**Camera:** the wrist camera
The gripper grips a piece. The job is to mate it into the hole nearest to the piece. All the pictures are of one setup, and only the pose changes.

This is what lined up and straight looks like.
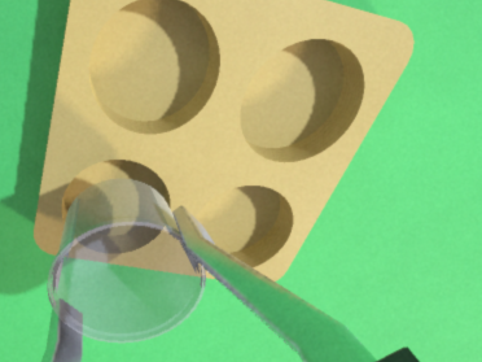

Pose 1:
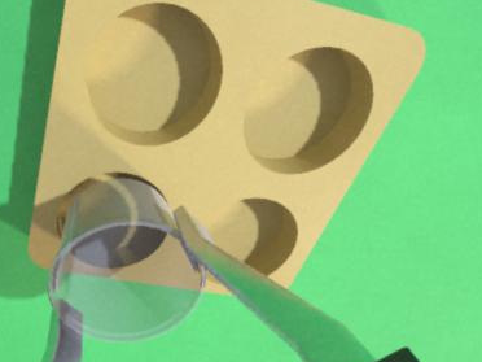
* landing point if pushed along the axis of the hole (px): (117, 221)

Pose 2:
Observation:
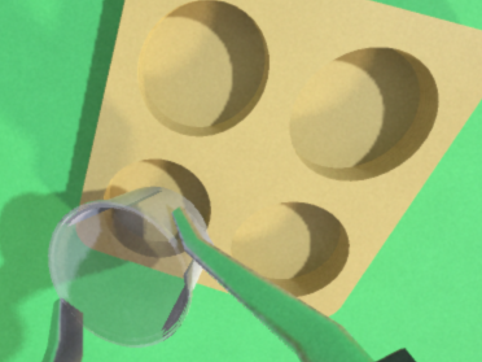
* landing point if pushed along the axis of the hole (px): (161, 219)

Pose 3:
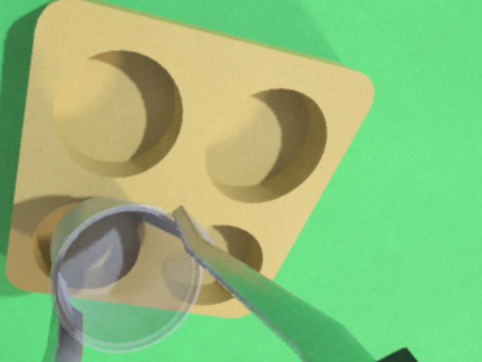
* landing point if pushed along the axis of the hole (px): (101, 237)

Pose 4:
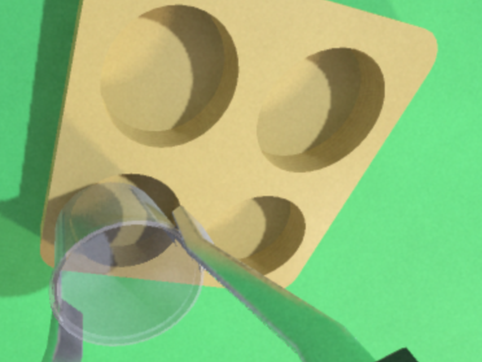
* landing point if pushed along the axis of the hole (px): (107, 225)

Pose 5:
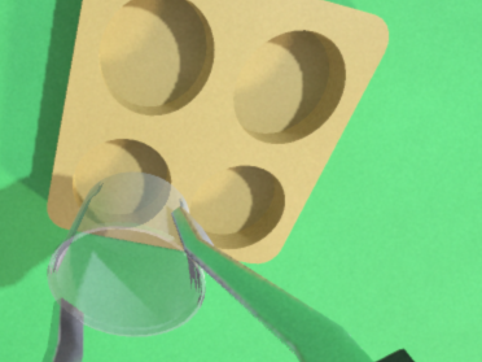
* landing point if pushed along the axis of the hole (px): (129, 180)

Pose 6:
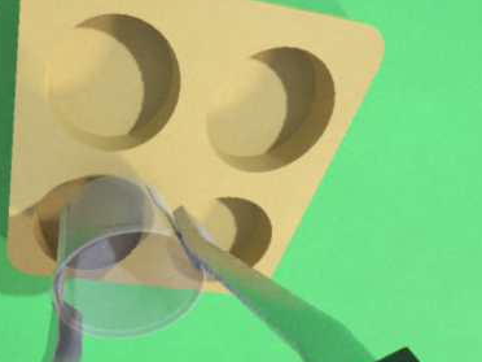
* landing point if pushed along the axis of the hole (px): (112, 211)

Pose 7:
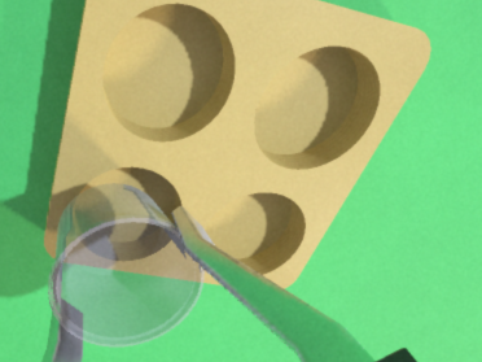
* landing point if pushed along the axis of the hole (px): (109, 219)
